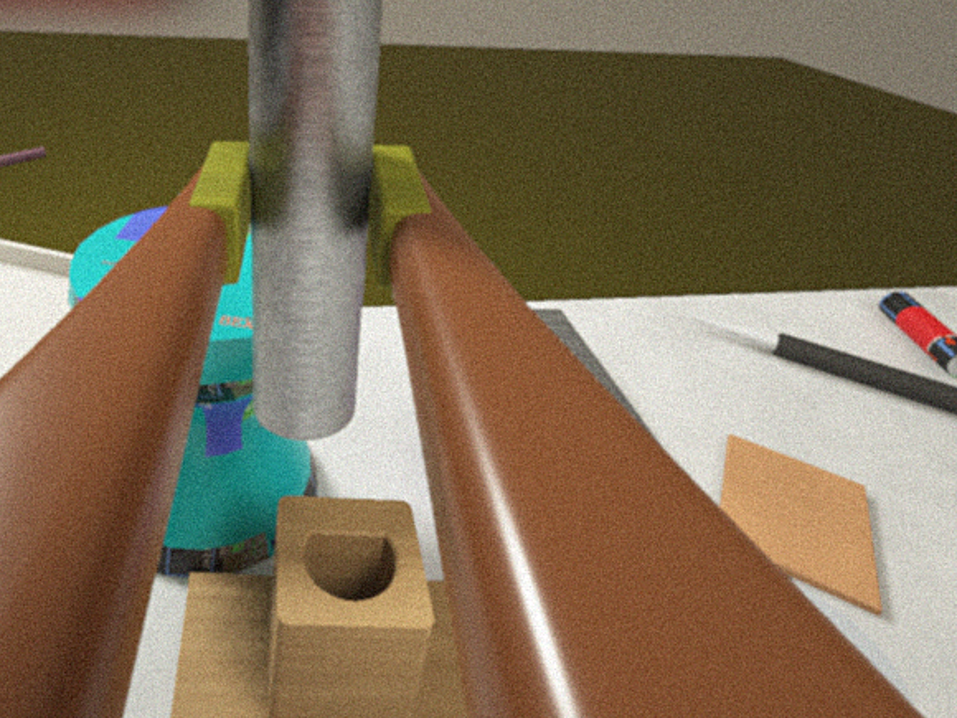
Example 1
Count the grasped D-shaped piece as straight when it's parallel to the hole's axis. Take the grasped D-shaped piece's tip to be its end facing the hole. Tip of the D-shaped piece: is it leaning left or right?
Right.

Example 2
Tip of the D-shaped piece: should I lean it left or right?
Left.

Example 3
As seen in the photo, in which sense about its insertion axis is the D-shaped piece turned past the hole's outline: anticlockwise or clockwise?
clockwise

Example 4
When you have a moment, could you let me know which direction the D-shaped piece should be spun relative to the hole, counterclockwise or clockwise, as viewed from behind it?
Counterclockwise

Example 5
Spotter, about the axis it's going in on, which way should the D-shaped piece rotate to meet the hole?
Counterclockwise

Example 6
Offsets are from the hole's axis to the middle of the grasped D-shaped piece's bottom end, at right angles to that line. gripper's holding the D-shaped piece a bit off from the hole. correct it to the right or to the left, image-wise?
to the right
